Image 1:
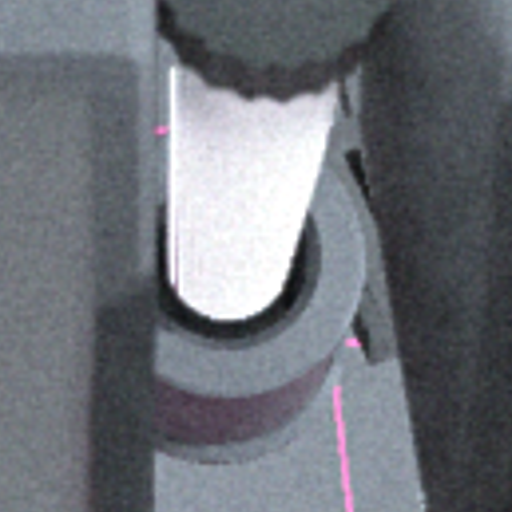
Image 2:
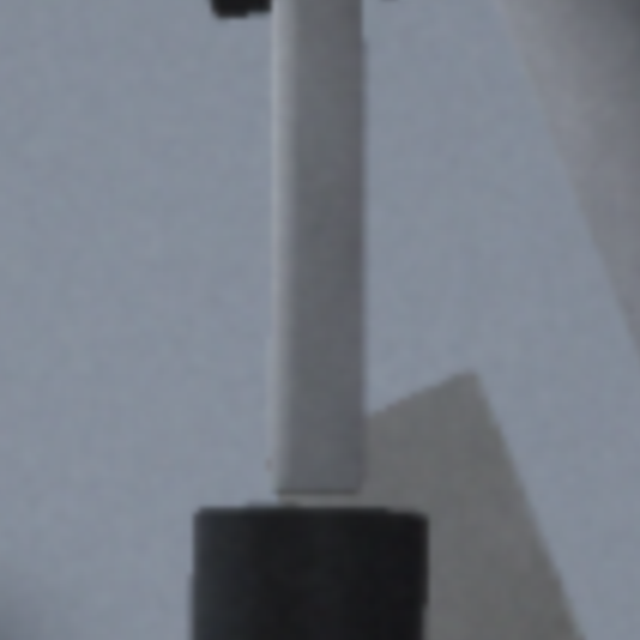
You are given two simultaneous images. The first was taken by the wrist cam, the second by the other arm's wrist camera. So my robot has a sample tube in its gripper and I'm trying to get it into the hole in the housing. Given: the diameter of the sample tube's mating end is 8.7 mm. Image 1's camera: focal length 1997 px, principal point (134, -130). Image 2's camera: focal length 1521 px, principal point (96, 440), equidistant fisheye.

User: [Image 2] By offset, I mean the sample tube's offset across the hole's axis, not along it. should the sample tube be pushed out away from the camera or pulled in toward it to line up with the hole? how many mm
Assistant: pulled in toward the camera, 1.0 mm
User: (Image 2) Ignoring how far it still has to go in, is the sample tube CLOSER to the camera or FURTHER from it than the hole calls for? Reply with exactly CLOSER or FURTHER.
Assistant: FURTHER
